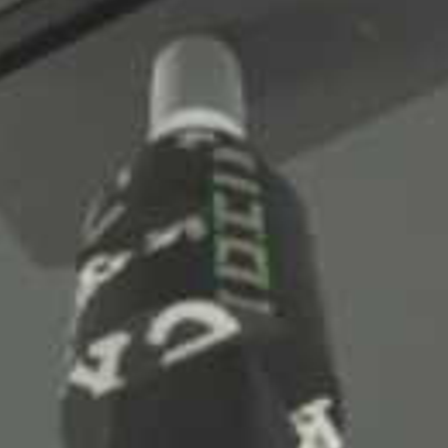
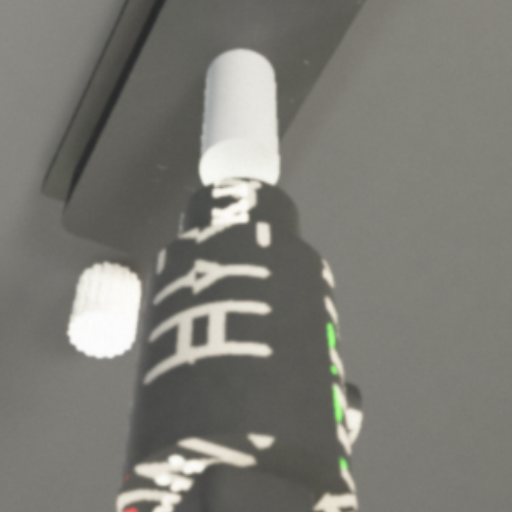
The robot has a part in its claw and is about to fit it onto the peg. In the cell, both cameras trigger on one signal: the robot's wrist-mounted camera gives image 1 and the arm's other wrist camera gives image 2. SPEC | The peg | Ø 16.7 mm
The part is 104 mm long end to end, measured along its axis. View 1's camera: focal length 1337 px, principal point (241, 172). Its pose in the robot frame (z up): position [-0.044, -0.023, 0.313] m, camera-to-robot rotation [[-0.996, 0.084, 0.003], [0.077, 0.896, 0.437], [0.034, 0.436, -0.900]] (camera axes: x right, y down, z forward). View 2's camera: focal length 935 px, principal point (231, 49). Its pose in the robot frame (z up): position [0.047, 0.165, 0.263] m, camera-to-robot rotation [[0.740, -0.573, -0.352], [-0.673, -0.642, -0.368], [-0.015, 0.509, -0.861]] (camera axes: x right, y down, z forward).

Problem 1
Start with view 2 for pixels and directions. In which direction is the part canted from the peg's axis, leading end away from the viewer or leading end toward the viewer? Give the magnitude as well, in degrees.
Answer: 0.1° toward

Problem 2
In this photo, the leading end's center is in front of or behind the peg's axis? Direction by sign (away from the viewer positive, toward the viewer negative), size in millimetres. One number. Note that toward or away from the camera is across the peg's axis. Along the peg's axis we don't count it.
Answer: 0.5
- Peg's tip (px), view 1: (198, 153)
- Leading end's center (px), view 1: (198, 192)
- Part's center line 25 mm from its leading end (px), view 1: (199, 269)
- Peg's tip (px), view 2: (239, 170)
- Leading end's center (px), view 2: (240, 222)
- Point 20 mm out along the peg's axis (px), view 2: (238, 233)
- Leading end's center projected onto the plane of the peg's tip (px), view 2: (241, 172)
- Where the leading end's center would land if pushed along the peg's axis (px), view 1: (198, 149)
